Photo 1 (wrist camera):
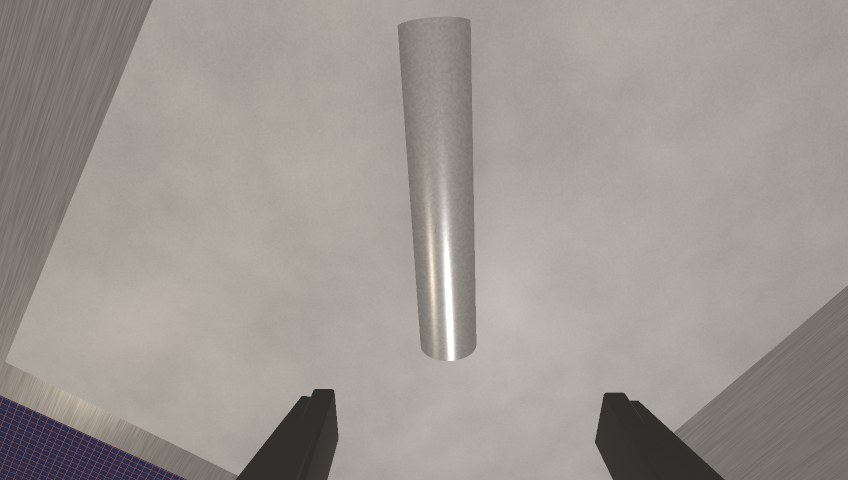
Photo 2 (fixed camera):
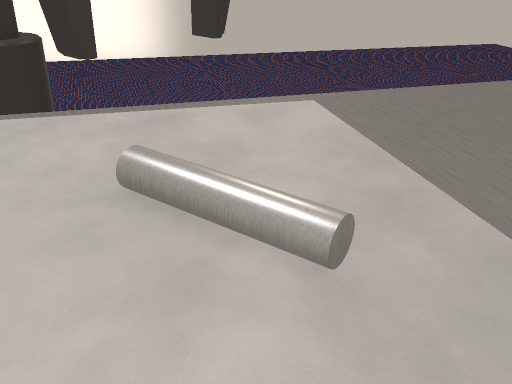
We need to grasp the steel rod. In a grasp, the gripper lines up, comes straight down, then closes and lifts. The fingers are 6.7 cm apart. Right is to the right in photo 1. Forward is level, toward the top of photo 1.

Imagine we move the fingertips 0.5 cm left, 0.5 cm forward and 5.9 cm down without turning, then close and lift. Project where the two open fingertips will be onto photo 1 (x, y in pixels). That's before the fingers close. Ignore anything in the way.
(356, 292) and (527, 294)

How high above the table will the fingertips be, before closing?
2.1 cm

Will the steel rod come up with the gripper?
No

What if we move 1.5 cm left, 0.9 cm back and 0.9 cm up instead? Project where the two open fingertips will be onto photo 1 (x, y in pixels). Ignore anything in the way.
(270, 469) and (546, 474)

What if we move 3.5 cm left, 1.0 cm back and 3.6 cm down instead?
(264, 358) and (453, 360)

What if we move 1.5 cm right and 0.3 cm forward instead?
(394, 405) and (659, 408)
